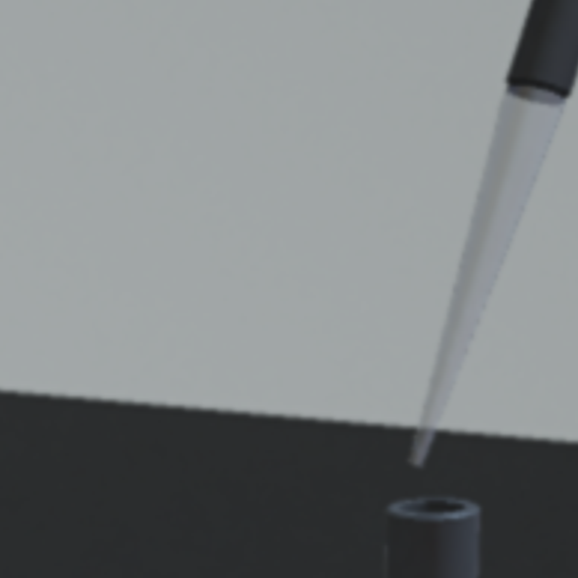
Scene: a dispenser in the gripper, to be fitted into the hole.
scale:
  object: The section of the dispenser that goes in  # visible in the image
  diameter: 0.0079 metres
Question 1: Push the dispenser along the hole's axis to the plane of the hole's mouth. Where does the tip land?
(414, 503)

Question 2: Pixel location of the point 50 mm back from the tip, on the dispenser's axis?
(538, 86)

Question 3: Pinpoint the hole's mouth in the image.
(432, 507)

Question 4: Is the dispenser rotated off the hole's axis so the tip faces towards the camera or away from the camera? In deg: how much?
Towards, 15 deg

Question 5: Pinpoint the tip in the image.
(415, 464)

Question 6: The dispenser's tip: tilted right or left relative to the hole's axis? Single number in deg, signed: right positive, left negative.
-16

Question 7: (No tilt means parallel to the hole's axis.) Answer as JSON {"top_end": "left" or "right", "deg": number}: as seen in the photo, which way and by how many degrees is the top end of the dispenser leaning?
{"top_end": "right", "deg": 16}

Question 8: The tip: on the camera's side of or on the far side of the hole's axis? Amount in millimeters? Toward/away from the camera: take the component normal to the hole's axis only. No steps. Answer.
Far side, 3 mm

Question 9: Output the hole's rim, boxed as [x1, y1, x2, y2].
[399, 500, 465, 513]

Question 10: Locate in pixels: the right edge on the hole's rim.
(465, 506)

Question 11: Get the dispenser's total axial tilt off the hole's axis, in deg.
22 deg
